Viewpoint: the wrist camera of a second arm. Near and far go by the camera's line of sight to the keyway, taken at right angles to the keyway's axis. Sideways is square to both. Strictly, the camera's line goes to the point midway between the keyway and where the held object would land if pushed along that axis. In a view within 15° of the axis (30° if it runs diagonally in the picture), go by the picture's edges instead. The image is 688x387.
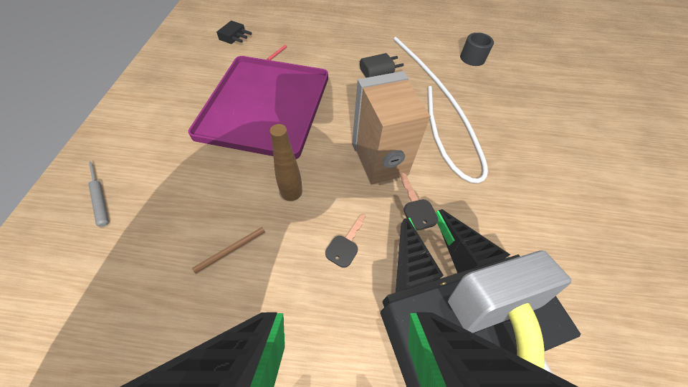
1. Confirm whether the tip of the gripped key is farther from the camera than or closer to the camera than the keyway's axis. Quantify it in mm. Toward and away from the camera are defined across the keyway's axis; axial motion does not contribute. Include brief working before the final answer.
Tip at (400, 173), keyway at (394, 160)
Gap along the axis ≈ 16.1 mm
Pushed straight in, it lands at (394, 160)
Its miss has a component of 0.0 px closer to the camera
Scale that way ≈ 0.51 px/mm
Offset = 0.0 / 0.51 = 0.0 mm
Final answer: 0.0 mm
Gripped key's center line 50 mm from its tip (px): (421, 217)
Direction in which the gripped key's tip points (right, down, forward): [-0.30, -0.84, 0.45]
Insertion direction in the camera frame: [-0.30, -0.82, 0.49]
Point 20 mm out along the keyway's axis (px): (402, 176)
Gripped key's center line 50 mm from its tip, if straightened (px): (422, 215)
